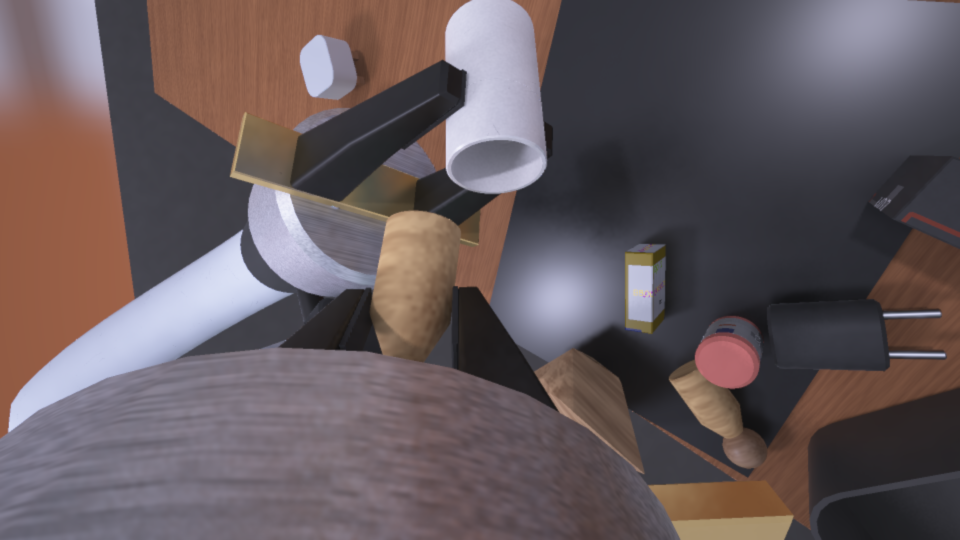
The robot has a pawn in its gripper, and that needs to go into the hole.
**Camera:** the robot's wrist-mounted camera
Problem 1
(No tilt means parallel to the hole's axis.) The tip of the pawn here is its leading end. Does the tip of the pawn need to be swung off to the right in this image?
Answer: No.
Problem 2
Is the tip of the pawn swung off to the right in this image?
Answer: Yes.
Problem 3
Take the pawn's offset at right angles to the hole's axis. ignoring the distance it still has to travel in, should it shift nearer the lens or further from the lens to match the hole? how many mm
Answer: nearer the lens, 22.8 mm
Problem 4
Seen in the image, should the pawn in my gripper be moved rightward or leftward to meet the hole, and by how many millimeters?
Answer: Rightward, 22.3 mm
